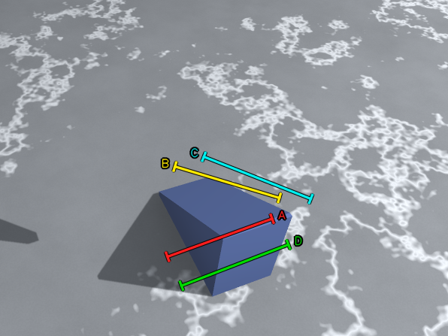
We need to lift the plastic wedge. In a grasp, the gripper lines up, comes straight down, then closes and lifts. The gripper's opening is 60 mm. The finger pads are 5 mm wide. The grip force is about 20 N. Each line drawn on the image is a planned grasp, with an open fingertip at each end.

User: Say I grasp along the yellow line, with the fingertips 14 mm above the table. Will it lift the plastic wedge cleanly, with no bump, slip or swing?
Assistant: No
